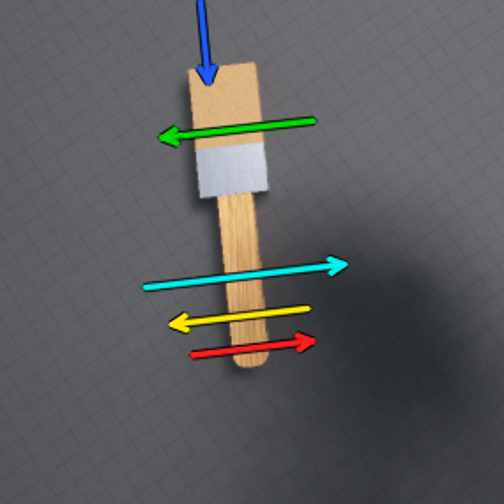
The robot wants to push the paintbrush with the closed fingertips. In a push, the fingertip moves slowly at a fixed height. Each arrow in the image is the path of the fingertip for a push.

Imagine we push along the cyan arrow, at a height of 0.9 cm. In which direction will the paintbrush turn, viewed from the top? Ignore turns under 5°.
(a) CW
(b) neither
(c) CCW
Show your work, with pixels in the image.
The push goes from [145, 287] to [344, 264].
In the image, it goes mostly right.
The center of mass is at [235, 192].
The push's line passes below the center of mass.
Pushing right, below the center of mass, turns it counterclockwise.
Answer: c
